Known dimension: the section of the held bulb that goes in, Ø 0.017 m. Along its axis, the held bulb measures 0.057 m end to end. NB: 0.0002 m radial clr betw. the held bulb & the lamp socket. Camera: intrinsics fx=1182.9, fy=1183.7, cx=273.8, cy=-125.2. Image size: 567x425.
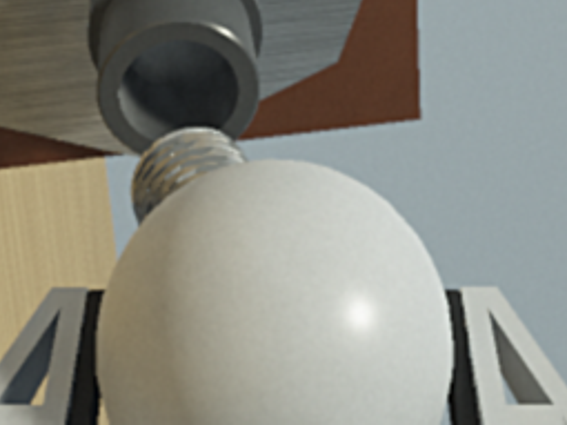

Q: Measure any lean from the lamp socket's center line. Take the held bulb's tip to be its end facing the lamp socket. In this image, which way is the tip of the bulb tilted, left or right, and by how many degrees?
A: Left, 12 degrees
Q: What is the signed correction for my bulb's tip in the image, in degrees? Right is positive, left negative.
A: 12°
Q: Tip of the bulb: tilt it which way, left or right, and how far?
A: 12° to the right
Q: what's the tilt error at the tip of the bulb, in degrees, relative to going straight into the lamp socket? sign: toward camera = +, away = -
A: -8°
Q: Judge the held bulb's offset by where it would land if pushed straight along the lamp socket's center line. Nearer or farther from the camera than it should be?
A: farther
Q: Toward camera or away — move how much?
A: 5 mm toward the camera.
